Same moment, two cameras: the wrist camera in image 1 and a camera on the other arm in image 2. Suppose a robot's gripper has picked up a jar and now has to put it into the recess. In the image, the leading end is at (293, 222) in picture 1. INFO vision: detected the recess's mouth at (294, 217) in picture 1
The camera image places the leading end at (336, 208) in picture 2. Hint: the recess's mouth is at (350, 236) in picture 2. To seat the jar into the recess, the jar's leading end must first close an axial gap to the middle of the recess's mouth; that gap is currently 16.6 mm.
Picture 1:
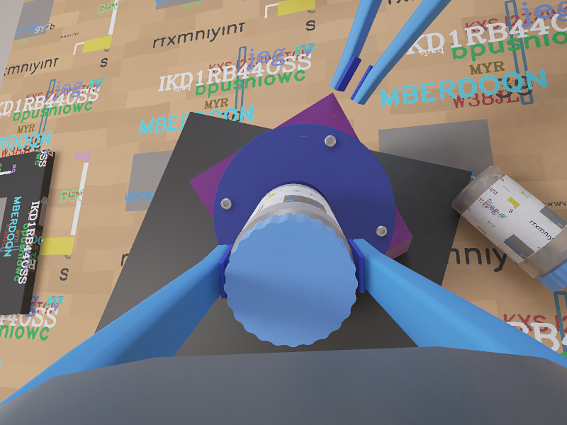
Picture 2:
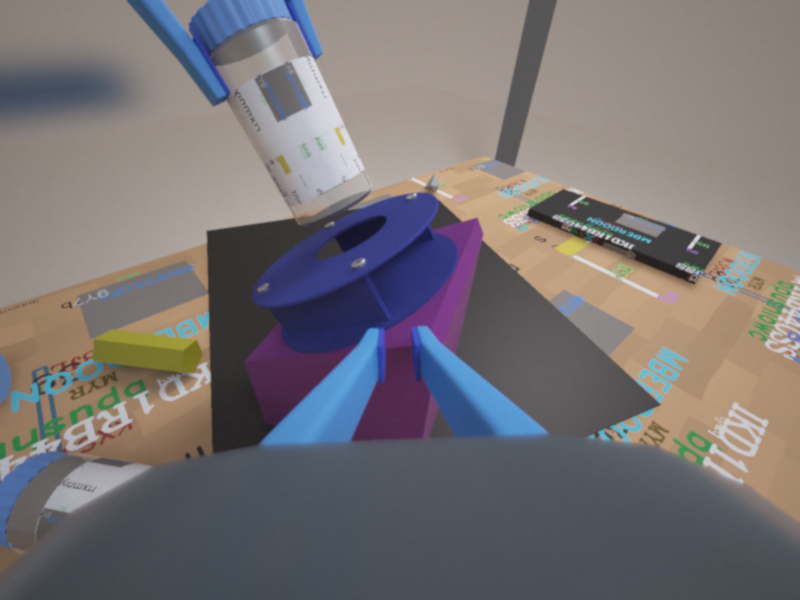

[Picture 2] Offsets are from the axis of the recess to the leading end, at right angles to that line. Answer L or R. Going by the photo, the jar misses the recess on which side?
R

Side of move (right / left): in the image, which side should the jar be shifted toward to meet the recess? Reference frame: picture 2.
Left

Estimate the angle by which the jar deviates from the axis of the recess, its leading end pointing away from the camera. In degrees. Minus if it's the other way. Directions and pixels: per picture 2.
-2
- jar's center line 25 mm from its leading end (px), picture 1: (292, 233)
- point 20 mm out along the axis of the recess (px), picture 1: (295, 224)
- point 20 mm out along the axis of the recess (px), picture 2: (331, 203)
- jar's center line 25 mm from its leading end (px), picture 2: (312, 161)
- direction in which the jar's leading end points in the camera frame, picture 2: [0.41, 0.81, 0.42]
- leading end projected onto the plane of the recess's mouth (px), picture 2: (351, 235)
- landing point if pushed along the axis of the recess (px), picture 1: (292, 216)

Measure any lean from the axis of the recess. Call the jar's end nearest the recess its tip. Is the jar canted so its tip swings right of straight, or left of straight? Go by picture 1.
Right

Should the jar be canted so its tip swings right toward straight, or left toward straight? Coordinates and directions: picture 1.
Left
